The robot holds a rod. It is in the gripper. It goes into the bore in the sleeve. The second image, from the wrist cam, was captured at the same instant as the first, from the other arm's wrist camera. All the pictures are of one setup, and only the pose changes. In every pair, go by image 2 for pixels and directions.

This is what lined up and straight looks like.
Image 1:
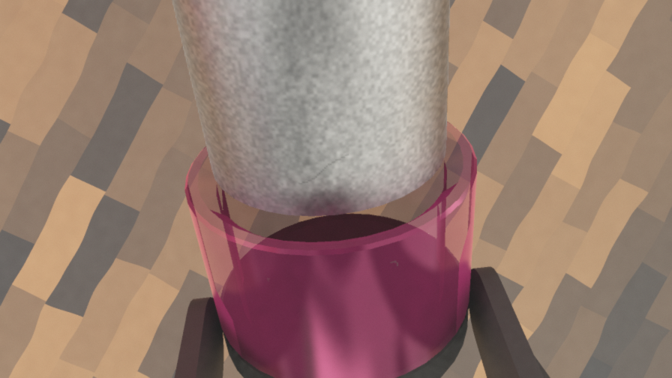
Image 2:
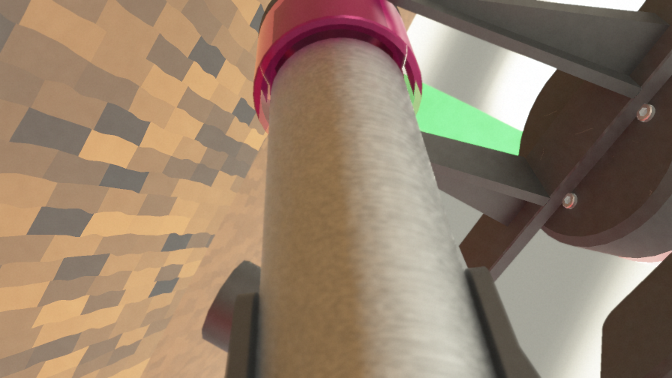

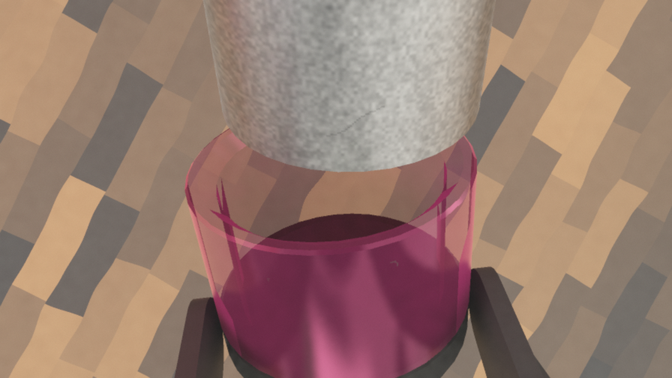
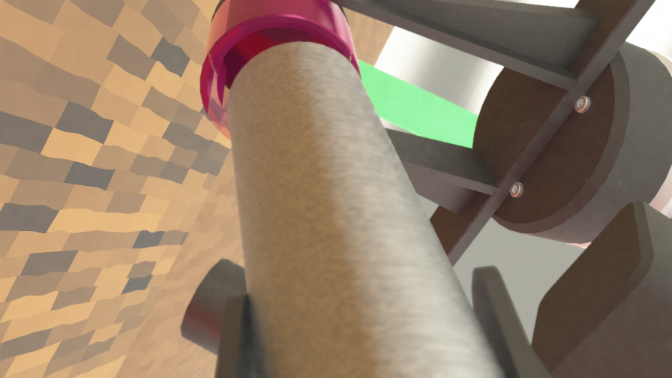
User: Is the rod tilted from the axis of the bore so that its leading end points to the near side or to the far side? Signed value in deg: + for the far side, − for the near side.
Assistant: 0
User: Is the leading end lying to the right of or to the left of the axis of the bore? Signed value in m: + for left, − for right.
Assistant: -0.0033
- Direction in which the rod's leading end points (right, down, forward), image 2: [-0.20, -0.62, 0.76]

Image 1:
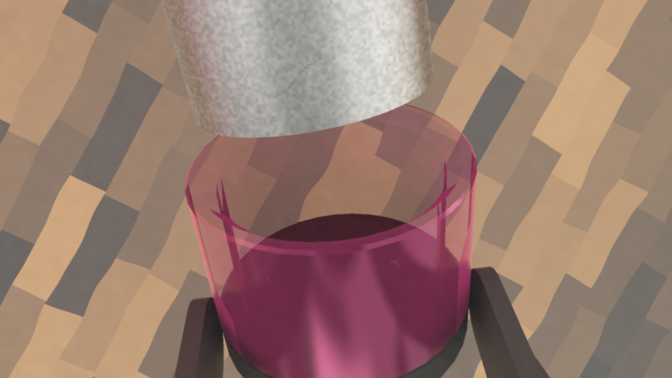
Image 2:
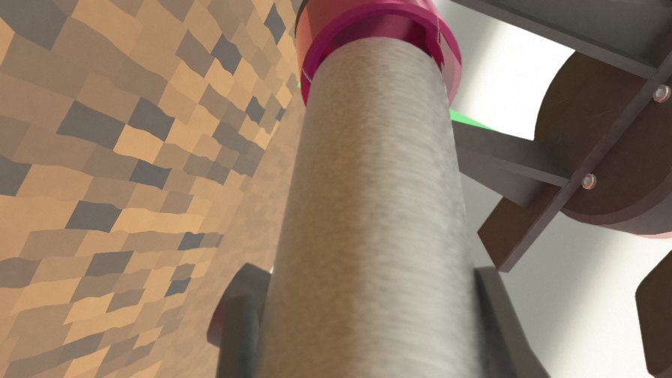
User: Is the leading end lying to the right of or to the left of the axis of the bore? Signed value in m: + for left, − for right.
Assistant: 0.0024
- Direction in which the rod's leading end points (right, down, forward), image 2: [0.07, -0.63, 0.77]

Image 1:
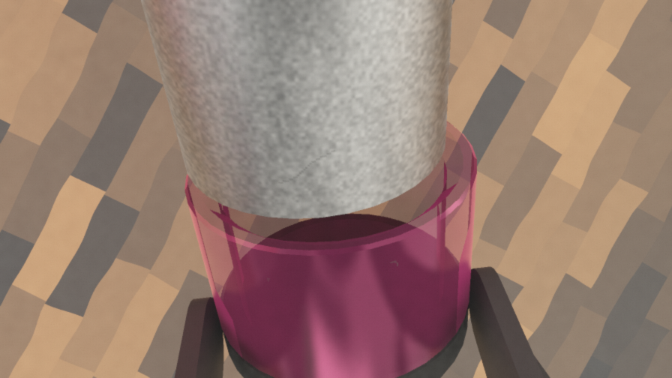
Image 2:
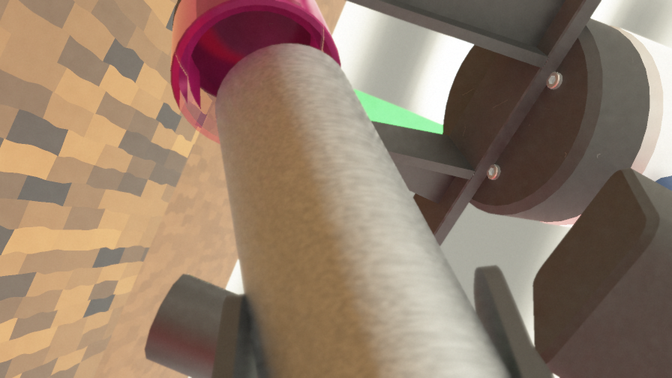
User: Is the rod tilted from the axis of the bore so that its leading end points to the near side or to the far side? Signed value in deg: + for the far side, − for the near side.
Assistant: -1
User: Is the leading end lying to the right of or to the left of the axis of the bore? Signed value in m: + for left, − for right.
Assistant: -0.0044
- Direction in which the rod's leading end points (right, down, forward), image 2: [-0.24, -0.61, 0.76]

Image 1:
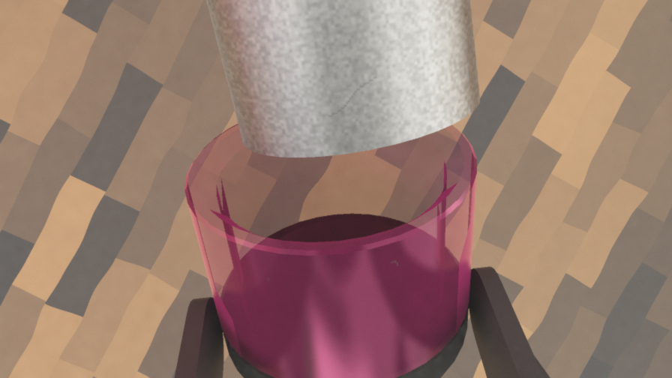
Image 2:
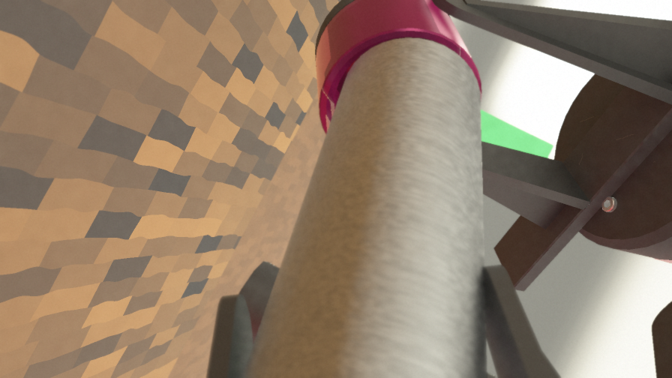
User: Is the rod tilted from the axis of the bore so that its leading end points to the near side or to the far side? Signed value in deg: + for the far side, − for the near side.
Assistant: 4
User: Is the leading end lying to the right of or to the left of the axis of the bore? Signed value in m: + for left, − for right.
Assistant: -0.0023
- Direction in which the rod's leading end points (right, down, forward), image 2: [0.18, -0.62, 0.76]

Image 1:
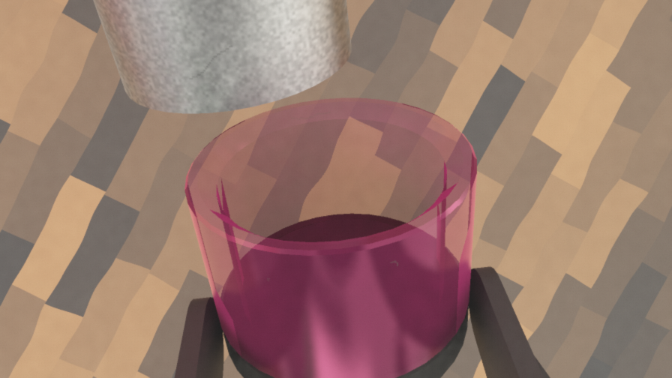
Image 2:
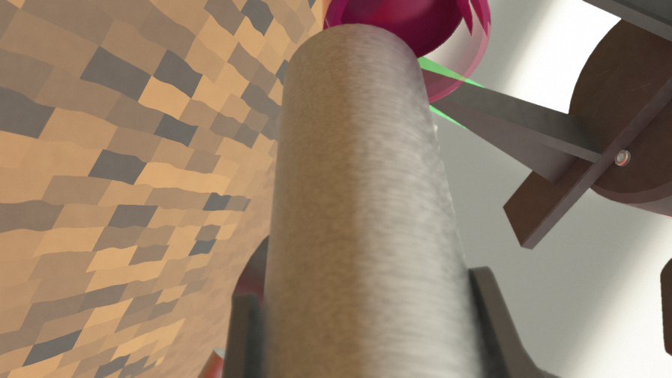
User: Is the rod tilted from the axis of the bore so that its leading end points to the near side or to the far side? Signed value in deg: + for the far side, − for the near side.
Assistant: -2
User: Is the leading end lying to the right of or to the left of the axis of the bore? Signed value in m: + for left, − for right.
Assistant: 0.0135
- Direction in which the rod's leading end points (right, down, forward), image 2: [-0.02, -0.68, 0.73]
